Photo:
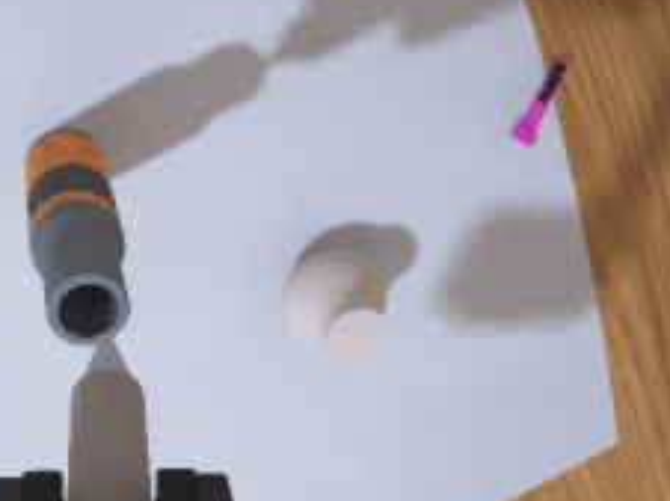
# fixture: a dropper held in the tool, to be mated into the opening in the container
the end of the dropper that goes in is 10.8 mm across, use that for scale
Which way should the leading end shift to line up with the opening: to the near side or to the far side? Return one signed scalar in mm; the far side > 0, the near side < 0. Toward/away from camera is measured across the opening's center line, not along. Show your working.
Leading end at (106, 337), opening at (88, 311)
Gap along the axis ≈ 9.9 mm
Pushed straight in, it lands at (101, 311)
Its miss has a component of 2.3 px to the far side
Scale that way ≈ 4.18 px/mm
Offset = 2.3 / 4.18 = 0.6 mm
So: -0.6
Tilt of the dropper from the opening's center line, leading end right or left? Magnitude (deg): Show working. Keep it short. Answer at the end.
Leading end at (106, 337)
30 mm back along its center line: (108, 433)
If it were straight, that would be at (124, 432)
The difference has a component of 16.3 px left
At about 5.94 px/mm, that's 16.3 / 5.94 = 2.7 mm
Its back end leans asin(2.7 / 30) = 5° that way, so its leading end points right
So: Right, 5°
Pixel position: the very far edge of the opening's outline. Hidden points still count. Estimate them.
(93, 336)
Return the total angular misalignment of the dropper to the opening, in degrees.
5°
